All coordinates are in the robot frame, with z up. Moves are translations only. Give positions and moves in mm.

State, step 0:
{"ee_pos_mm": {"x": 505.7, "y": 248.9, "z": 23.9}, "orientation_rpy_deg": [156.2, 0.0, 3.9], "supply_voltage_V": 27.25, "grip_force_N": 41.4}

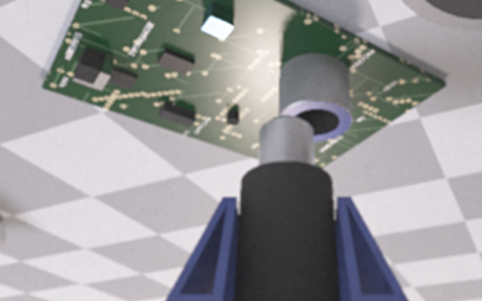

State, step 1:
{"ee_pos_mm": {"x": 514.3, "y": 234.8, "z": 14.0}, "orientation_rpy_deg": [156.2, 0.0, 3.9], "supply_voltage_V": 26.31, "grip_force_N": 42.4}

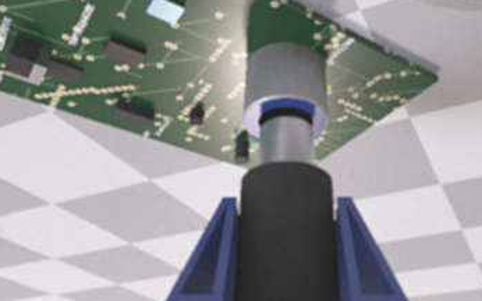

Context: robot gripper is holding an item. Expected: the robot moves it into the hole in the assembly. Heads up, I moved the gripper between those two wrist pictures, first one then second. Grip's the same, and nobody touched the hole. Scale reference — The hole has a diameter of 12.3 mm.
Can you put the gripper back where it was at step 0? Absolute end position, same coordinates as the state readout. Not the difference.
{"x": 505.7, "y": 248.9, "z": 23.9}
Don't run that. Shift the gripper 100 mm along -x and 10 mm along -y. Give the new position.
{"x": 414.3, "y": 224.8, "z": 14.0}
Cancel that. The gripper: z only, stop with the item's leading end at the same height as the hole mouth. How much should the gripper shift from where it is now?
{"x": 0.0, "y": 0.0, "z": -0.8}
